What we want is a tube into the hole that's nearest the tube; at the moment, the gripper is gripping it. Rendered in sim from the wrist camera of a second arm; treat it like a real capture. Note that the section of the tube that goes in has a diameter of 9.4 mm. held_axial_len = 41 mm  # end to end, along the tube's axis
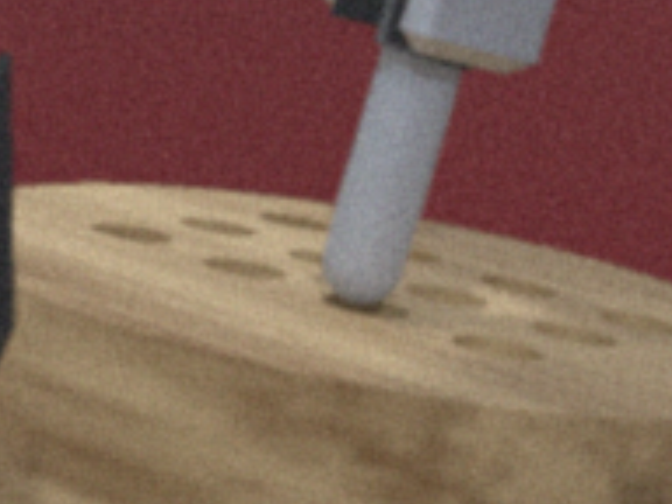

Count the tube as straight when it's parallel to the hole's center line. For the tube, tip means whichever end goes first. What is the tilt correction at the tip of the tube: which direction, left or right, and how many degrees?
Right, 7.0°

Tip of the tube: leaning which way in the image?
Left

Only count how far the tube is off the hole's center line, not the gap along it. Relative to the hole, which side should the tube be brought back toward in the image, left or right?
Right
